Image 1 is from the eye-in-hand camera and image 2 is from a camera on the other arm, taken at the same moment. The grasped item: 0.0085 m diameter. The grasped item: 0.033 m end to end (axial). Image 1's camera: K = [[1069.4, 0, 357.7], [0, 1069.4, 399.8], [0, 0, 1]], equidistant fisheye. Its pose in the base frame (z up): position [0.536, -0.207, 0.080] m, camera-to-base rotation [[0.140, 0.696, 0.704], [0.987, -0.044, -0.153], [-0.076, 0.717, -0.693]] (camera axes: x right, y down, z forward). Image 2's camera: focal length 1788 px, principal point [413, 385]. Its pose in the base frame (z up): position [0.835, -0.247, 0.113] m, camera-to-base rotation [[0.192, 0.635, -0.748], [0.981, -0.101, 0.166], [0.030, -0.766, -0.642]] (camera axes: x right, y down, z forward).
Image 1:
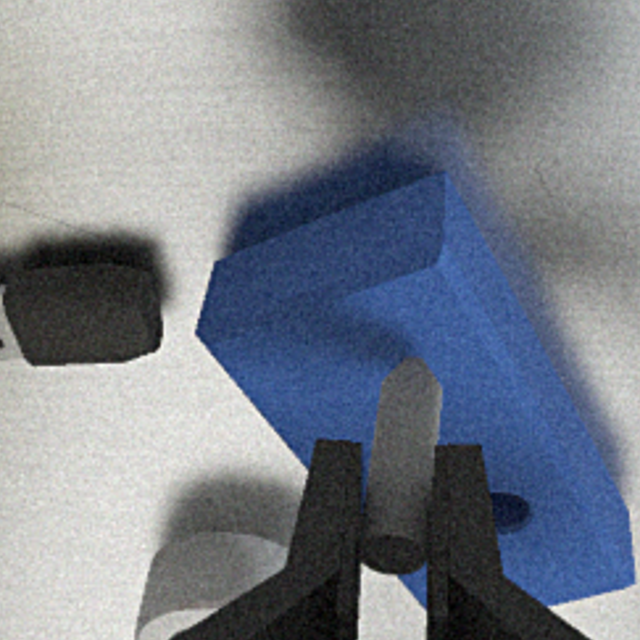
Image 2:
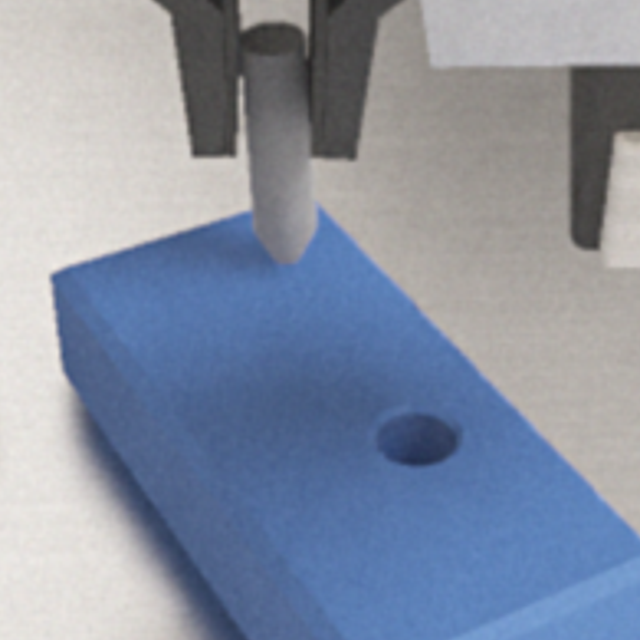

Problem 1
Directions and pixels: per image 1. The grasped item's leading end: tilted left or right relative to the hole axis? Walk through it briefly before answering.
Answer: Leading end at [414, 365]
30 mm back along its center line: [394, 535]
If it were straight, that would be at [404, 535]
The difference has a component of 10.1 px left
At about 8.12 px/mm, that's 10.1 / 8.12 = 1.2 mm
Its back end leans asin(1.2 / 30) = 2° that way, so its leading end points right
So: Right
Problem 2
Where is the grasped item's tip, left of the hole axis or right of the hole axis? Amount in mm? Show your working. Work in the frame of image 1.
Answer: Leading end at [414, 365], hole at [499, 514]
Gap along the axis ≈ 1.4 mm
Pushed straight in, it lands at [414, 358]
Its miss has a component of 87.1 px left
Scale that way ≈ 6.47 px/mm
Offset = 87.1 / 6.47 = 13.5 mm
So: Left, 13.5 mm
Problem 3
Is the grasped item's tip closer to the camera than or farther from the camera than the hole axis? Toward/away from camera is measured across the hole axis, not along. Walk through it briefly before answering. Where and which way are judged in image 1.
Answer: Image 1: leading end at [414, 365], hole at [499, 514]
Image 2: leading end at [287, 256], hole at [416, 434]
Let g be the gap along the axis, d the offset away from image 1's camera, and s the offset to the right in image 1
s ≈ -13.5 mm
In image 1 it looks -21.2 mm out along the axis: 0.79 g + 0.62 d + 0.03 s = -21.2
In image 2 it looks 23.1 mm out along the axis: 0.75 g - 0.66 d + 0.09 s = 23.1
Solving: g = 1.4 mm, d = -35.3 mm
So: Closer
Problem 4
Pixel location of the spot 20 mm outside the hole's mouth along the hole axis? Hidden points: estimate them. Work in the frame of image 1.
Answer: [500, 615]
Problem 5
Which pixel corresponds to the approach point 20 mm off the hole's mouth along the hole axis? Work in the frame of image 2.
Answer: [421, 302]
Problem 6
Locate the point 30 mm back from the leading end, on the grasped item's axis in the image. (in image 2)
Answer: [273, 60]
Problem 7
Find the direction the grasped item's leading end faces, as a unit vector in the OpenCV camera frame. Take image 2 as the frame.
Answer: [0.01, 0.76, 0.65]
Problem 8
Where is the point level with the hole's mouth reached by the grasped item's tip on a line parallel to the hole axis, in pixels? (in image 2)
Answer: [287, 265]
